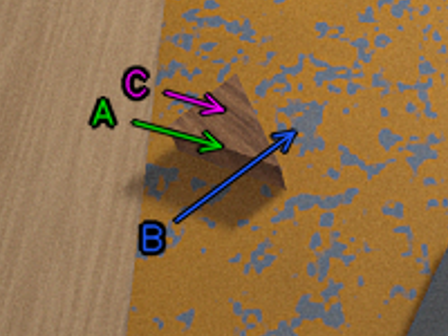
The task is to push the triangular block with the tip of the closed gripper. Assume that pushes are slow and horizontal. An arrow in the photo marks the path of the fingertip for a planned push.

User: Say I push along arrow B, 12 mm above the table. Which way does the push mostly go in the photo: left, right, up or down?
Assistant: right

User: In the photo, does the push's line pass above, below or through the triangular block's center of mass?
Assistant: Below it

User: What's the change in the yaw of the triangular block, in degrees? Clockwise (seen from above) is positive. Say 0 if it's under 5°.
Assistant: -48
